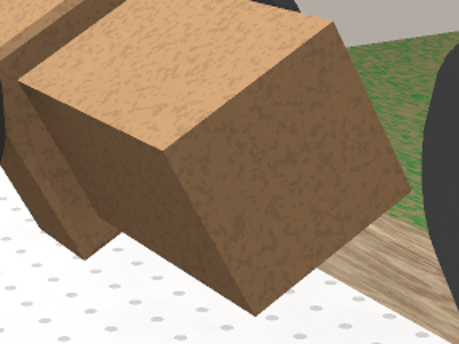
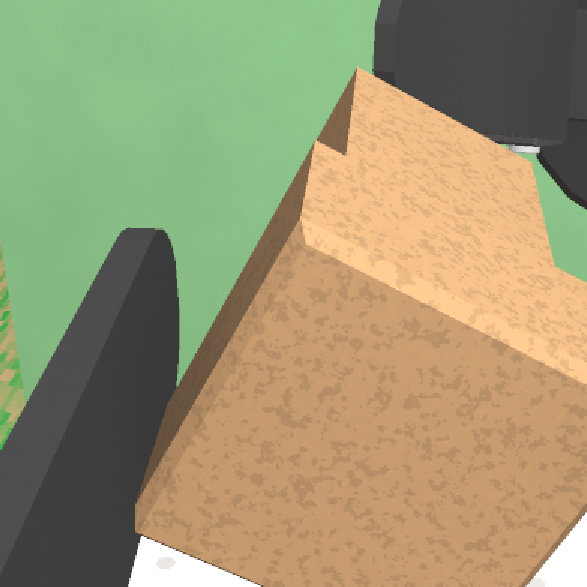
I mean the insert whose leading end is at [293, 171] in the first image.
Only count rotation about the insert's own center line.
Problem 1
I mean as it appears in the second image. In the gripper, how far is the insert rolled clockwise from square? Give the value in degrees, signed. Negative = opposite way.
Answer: +28

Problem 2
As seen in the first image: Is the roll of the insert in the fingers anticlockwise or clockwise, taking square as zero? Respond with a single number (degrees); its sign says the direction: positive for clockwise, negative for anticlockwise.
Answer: -28

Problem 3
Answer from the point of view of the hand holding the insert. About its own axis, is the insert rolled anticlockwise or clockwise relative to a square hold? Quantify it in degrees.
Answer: 28° clockwise

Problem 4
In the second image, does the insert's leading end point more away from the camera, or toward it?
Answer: away

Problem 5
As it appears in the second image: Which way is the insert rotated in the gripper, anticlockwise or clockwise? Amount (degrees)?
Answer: 28° clockwise
